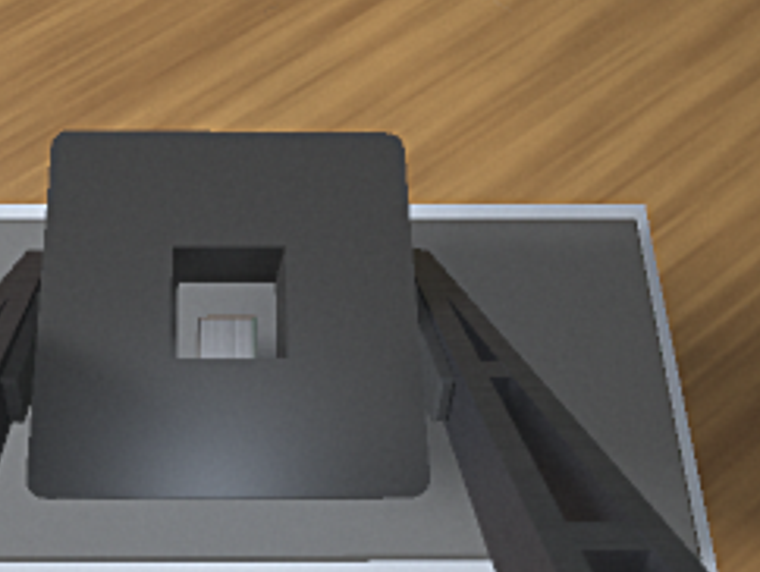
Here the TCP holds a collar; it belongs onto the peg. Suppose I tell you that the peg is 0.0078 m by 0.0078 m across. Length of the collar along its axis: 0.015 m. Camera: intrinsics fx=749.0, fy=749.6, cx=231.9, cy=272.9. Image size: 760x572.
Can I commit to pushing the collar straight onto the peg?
Yes. It's lined up and straight, so slide it straight on.
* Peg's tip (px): [226, 344]
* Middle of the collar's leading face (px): [226, 330]
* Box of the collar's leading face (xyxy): [53, 180, 398, 499]
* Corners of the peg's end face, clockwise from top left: [200, 319], [252, 319], [252, 370], [200, 370]
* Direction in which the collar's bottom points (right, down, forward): [-0.02, 0.30, 0.96]
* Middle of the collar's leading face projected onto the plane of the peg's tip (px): [226, 332]
